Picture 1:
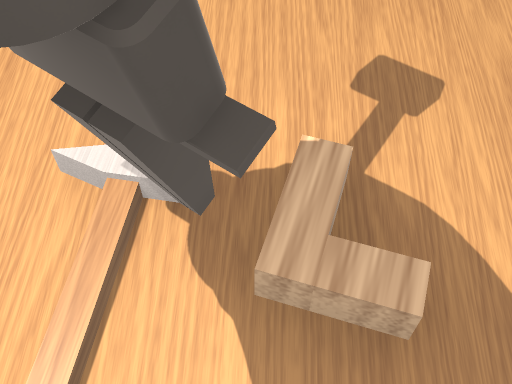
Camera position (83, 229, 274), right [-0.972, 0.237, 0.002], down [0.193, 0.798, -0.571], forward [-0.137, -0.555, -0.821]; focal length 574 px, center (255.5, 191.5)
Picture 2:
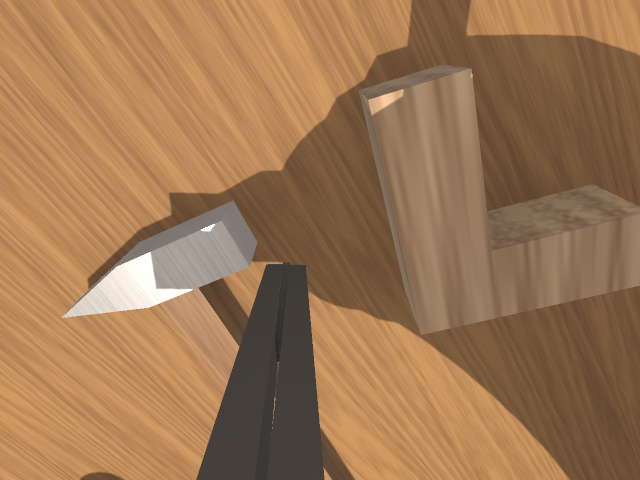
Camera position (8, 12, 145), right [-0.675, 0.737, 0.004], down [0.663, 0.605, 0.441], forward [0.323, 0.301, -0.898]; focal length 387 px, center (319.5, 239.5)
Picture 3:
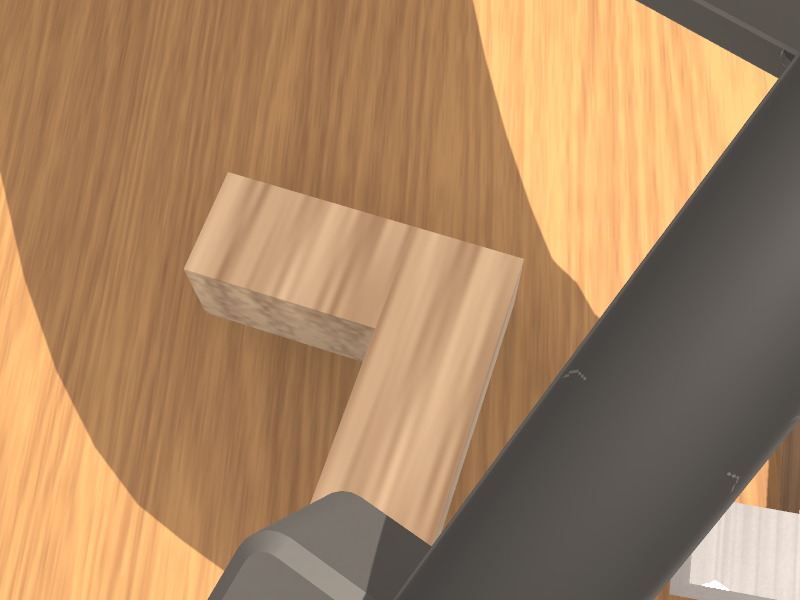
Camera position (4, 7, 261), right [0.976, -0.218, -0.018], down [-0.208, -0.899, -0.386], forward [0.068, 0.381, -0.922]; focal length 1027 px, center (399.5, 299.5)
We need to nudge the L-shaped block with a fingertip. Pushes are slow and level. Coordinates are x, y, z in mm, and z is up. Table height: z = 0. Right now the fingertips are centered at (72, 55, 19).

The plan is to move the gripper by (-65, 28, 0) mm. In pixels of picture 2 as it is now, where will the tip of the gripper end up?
(469, 201)

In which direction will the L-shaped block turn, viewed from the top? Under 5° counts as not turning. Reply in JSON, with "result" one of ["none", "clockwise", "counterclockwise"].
{"result": "clockwise"}

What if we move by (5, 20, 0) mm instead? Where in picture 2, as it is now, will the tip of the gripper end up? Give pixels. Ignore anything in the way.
(317, 312)
